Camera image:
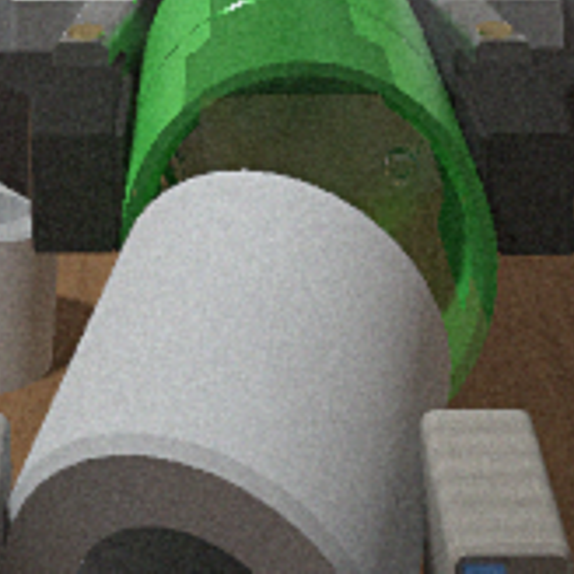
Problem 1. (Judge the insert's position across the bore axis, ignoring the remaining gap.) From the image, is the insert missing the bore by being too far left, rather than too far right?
Yes
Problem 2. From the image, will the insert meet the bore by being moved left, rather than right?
No
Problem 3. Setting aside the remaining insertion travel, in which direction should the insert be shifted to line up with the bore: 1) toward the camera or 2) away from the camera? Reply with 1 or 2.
1
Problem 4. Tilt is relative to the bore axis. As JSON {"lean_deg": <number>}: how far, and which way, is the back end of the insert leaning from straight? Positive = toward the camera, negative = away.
{"lean_deg": -15}
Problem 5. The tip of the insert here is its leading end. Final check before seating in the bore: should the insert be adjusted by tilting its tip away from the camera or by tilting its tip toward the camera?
It should be adjusted by tilting its tip 15° away from the camera.
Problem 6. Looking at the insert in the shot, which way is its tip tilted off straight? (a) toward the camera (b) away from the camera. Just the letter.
a
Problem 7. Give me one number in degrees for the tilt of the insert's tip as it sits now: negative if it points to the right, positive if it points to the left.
-17°
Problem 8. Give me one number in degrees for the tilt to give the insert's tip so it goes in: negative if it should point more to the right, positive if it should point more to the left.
+17°
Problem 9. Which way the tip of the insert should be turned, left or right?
It should be turned to the left.
